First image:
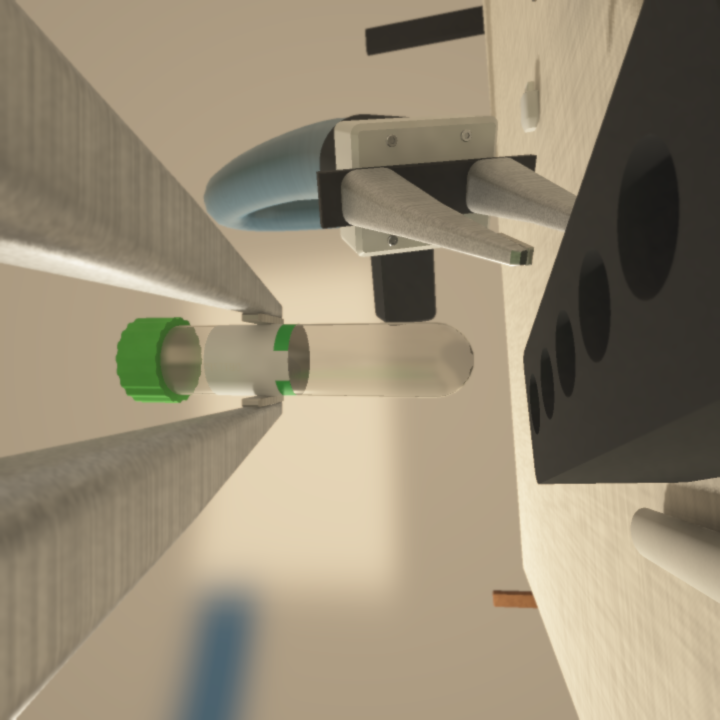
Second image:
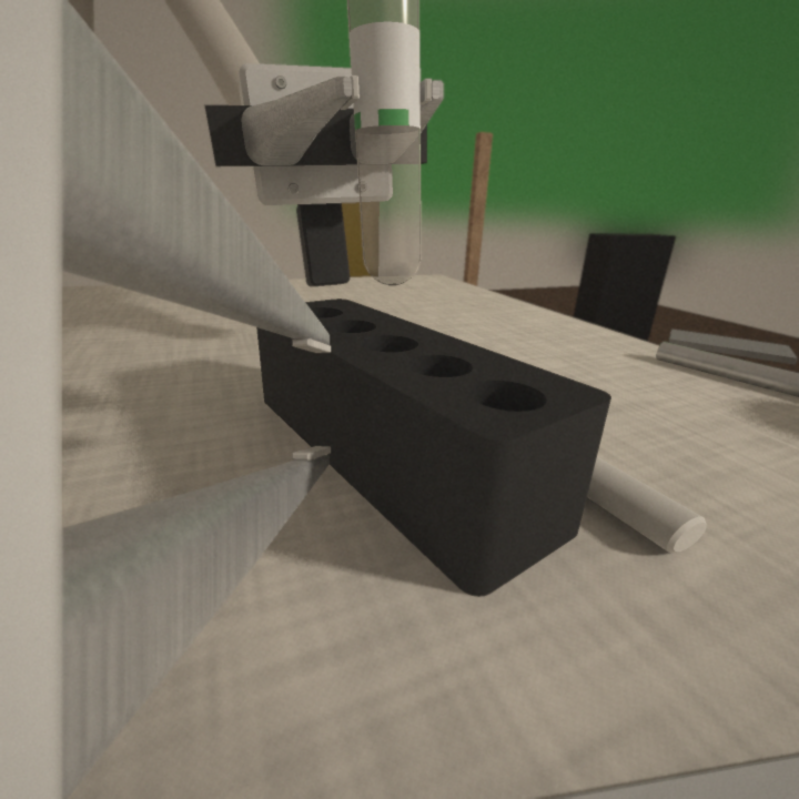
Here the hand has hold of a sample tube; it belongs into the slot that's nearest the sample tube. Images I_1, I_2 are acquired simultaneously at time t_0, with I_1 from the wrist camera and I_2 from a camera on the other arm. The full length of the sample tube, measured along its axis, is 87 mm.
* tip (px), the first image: (473, 359)
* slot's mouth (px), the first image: (564, 353)
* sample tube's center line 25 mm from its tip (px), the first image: (370, 359)
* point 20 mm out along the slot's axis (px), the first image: (474, 358)
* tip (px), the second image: (393, 284)
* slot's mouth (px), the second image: (389, 343)
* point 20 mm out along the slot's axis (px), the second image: (390, 284)
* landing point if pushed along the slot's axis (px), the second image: (391, 344)
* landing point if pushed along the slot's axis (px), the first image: (563, 354)

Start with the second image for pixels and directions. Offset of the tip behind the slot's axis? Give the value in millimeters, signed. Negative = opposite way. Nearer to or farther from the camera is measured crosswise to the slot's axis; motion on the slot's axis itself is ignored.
-1.7

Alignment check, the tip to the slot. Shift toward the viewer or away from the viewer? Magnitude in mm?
1.7 mm away

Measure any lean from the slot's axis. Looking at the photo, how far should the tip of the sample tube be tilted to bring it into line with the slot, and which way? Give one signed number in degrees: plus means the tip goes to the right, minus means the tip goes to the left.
-4°

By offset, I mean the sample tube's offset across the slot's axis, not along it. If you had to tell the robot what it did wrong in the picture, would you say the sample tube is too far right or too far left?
I'd say it's too far right.

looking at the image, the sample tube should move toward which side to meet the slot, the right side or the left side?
the left side

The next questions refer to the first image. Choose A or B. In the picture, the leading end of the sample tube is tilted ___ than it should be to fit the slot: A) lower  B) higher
A
